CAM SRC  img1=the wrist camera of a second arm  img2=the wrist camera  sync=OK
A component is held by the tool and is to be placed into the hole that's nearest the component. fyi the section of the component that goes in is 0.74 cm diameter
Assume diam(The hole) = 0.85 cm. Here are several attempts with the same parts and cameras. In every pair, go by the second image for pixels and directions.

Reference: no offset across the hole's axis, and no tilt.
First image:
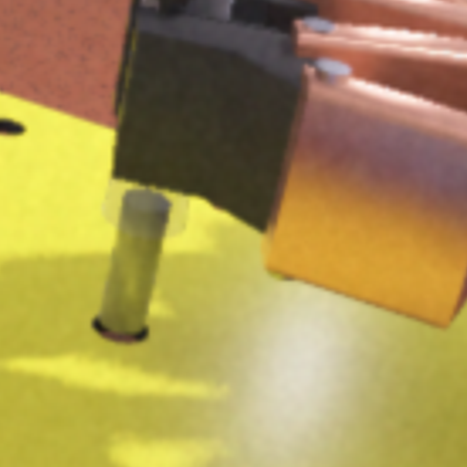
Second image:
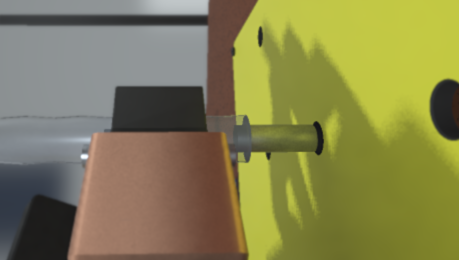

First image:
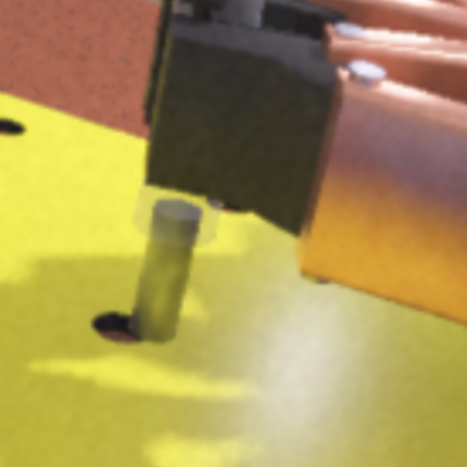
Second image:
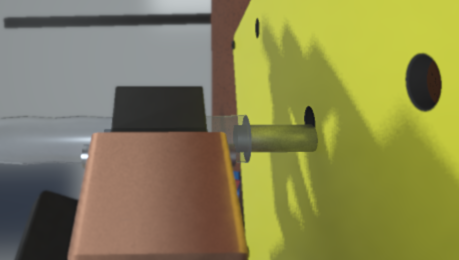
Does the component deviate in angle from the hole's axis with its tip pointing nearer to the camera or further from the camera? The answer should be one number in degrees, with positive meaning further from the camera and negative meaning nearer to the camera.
1.2

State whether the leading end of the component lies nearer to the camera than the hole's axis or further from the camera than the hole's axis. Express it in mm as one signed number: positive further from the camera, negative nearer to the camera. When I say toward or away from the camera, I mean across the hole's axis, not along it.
-2.3

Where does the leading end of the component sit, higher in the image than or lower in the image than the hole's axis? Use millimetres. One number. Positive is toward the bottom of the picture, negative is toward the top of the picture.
4.4

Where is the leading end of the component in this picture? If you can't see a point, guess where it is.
(312, 138)
